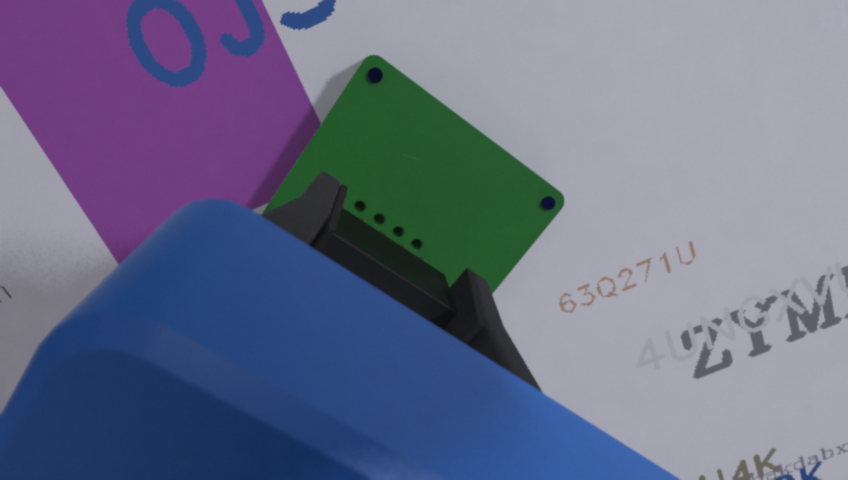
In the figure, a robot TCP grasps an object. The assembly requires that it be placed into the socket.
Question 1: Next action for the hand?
Move the object 2.2 mm to the near side. Then guide it straight in.
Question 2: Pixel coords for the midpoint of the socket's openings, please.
(379, 219)
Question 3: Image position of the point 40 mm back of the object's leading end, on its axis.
(384, 282)
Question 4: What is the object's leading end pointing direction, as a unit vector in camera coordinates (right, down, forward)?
[-0.07, -0.34, 0.94]
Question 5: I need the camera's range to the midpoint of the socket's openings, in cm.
19.9 cm
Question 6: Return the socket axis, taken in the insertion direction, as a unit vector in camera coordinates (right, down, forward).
[-0.07, -0.34, 0.94]
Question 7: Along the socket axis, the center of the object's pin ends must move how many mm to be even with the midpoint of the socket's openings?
10.6 mm
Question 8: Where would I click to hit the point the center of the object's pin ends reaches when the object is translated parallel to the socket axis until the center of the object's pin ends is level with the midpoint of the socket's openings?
(380, 225)
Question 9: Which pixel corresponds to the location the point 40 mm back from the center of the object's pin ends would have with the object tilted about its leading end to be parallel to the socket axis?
(384, 282)
